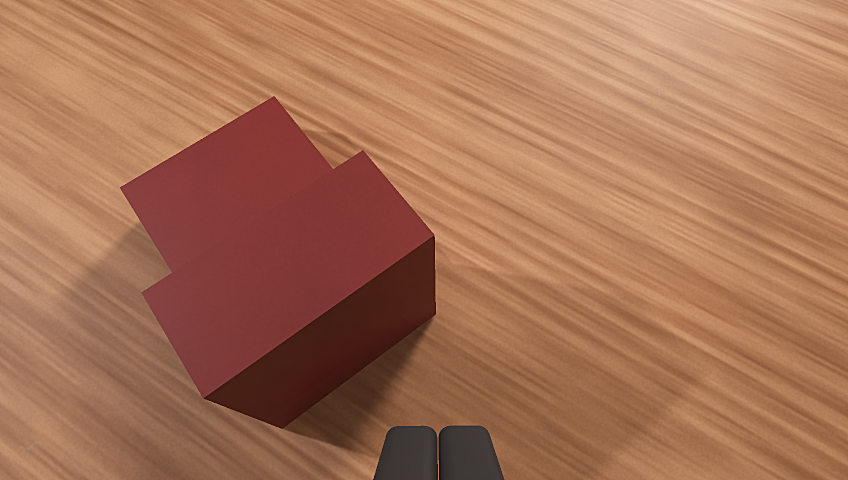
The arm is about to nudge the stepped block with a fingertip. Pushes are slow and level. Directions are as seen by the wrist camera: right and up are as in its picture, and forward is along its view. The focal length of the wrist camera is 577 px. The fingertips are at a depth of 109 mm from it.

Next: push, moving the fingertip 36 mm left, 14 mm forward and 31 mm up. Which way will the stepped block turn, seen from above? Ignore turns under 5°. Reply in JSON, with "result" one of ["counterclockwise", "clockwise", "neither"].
{"result": "clockwise"}

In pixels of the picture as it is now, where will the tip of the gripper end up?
[268, 299]
